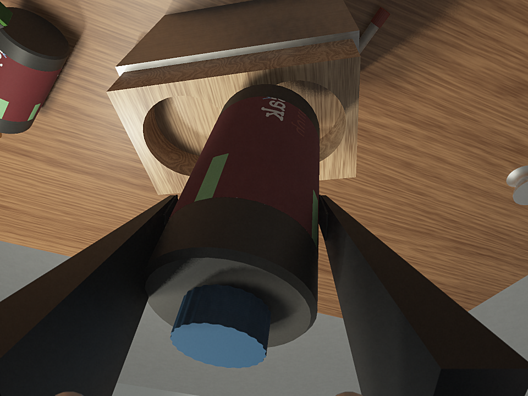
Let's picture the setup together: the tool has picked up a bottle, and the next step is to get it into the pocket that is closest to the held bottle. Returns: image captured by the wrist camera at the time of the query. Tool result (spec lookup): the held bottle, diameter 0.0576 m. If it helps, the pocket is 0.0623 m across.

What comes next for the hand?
Tilt the bottle's back end 5° to the right, pivoting on its leading end. Shift the bottle 1.60 cm to the right and 0.89 cm away from the viewer. Then push it straight in.
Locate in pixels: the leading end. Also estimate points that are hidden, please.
[268, 131]
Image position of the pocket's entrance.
[295, 128]
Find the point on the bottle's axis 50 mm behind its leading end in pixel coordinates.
[255, 187]
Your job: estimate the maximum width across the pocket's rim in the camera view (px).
100 px
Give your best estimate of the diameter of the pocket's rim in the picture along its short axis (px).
87 px
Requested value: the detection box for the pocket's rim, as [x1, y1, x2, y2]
[246, 80, 345, 167]
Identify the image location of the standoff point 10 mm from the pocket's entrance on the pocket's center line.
[295, 137]
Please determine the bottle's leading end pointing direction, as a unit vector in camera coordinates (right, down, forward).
[0.13, -0.66, 0.74]
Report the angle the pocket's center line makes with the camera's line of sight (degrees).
31°
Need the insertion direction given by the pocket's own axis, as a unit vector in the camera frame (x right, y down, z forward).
[0.04, -0.68, 0.73]
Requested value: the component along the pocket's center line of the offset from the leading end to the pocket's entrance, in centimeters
1.77 cm
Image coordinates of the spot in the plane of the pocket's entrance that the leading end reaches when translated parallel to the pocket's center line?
[269, 116]
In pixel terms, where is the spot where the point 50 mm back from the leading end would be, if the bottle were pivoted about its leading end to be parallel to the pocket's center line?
[265, 189]
